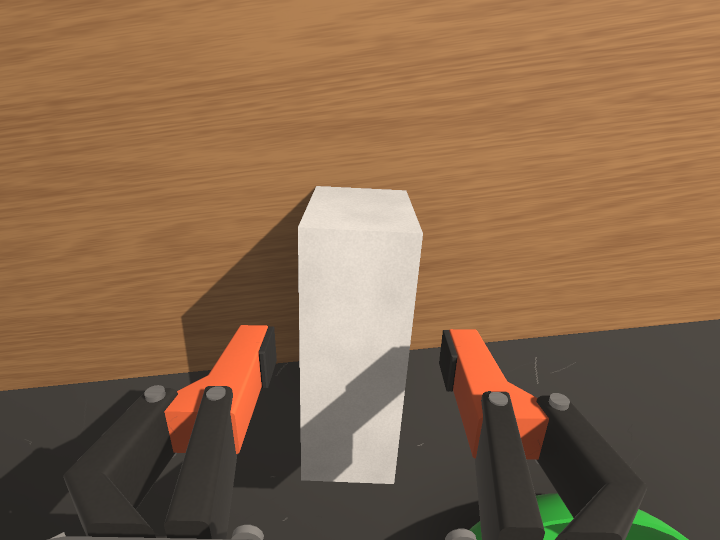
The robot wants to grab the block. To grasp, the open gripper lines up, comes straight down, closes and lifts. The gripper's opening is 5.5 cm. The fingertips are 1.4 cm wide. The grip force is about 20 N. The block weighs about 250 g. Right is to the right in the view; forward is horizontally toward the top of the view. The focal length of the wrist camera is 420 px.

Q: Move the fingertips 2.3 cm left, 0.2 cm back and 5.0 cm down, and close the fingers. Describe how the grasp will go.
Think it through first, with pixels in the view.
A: Open fingertips: (245, 283) and (368, 285)
Their height above the table: 2.1 cm
Way in: a finger hits the block at (374, 316).
Answer: A finger hits the block on the way in.

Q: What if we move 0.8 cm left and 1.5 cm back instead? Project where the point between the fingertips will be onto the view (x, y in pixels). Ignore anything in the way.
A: (336, 381)

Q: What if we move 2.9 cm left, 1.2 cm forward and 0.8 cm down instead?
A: (272, 301)

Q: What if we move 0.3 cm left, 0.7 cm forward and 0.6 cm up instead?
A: (349, 335)

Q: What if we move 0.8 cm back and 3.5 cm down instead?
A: (359, 312)
